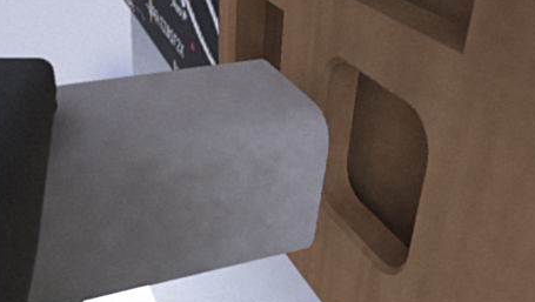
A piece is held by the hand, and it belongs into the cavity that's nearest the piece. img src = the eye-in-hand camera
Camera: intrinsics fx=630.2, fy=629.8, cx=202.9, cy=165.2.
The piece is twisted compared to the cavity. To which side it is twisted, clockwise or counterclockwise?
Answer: Clockwise
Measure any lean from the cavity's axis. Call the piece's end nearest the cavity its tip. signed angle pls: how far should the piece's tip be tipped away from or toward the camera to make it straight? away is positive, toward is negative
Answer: -2°
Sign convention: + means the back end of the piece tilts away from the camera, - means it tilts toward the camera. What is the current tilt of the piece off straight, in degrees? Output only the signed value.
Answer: -2
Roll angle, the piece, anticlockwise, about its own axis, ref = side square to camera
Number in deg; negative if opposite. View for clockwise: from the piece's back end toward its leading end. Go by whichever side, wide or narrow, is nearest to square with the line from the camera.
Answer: -35
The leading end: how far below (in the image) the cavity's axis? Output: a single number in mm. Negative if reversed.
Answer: -4.4
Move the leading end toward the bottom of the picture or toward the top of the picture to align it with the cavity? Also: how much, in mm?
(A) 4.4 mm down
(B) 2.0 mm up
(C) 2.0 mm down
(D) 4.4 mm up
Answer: A
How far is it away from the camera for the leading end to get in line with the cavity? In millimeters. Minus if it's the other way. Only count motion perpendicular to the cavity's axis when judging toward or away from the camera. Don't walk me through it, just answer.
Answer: -6.3
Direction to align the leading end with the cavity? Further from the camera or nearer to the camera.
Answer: nearer
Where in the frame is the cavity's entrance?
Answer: (360, 164)
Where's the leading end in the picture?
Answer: (282, 152)
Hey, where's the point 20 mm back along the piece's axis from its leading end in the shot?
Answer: (171, 172)
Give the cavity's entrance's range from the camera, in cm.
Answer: 10.8 cm
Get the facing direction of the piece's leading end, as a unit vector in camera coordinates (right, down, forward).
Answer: [0.93, -0.17, 0.32]
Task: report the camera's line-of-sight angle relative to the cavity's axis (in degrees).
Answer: 59
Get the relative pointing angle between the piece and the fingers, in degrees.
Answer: 68
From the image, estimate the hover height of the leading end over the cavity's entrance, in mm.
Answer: 10.5
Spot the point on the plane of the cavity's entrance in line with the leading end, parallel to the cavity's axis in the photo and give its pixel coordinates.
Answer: (336, 142)
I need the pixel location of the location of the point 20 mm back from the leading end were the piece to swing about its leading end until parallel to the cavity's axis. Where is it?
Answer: (170, 172)
